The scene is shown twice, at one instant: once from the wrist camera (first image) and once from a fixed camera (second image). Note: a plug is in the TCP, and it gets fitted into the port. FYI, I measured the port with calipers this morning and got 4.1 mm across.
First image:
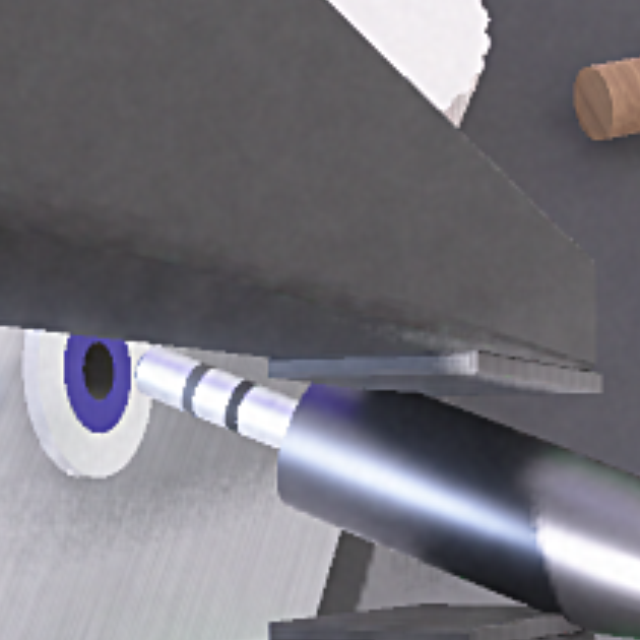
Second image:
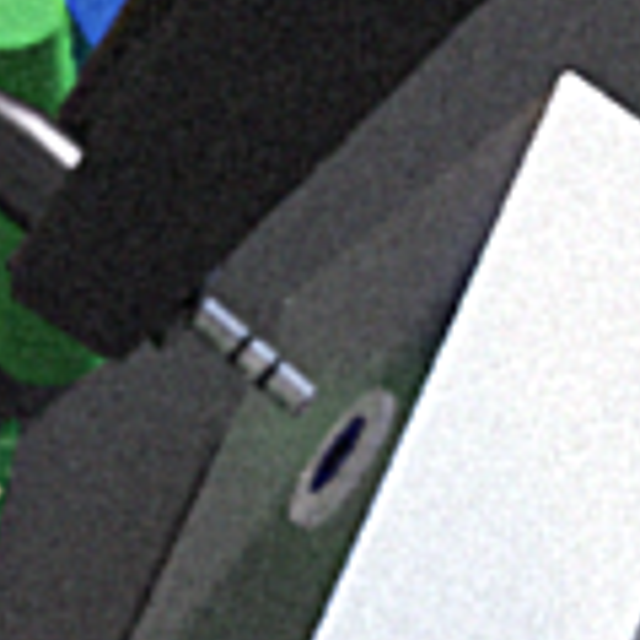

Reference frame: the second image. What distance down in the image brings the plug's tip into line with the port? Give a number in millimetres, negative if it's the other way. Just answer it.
2

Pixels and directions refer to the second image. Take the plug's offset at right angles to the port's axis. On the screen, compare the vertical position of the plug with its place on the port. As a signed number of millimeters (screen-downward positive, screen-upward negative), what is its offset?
-2 mm

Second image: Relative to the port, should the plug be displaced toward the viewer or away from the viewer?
Away from the viewer

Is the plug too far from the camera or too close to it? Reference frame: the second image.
Too close to the camera, by 1 mm.

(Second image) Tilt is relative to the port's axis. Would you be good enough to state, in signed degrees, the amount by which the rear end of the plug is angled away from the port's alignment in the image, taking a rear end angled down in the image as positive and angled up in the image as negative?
-6°

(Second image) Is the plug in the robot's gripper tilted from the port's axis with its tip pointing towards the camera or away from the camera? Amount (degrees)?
towards, 19°

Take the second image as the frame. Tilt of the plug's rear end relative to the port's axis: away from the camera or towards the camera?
away
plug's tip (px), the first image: (145, 367)
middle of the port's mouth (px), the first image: (98, 371)
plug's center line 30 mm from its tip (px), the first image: (532, 521)
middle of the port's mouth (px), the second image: (337, 454)
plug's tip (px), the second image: (307, 406)
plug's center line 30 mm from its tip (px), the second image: (67, 200)
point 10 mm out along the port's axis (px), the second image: (252, 396)
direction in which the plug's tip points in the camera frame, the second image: [0.76, 0.65, -0.07]
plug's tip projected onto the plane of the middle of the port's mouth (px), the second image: (351, 436)
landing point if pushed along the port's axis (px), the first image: (80, 369)
